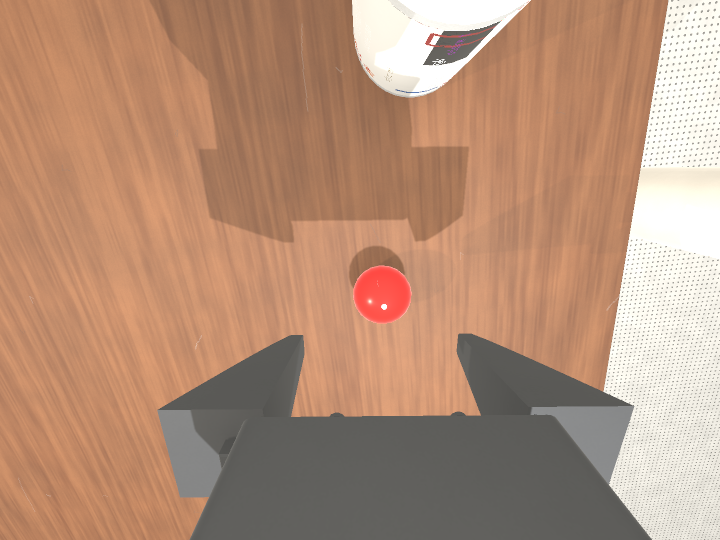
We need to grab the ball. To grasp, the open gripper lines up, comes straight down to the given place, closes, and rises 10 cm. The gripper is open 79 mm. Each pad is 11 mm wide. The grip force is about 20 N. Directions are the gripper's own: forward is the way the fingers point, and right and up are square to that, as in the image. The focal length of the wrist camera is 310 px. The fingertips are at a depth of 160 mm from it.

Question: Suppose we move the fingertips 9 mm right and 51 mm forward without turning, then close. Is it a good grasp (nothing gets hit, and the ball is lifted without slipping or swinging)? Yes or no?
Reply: No

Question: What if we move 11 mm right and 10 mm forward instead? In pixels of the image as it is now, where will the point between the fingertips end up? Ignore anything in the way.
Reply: (398, 333)

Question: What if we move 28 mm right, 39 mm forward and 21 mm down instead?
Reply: (419, 339)

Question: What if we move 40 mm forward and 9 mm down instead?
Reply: (376, 322)

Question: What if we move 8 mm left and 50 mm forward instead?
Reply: (363, 303)
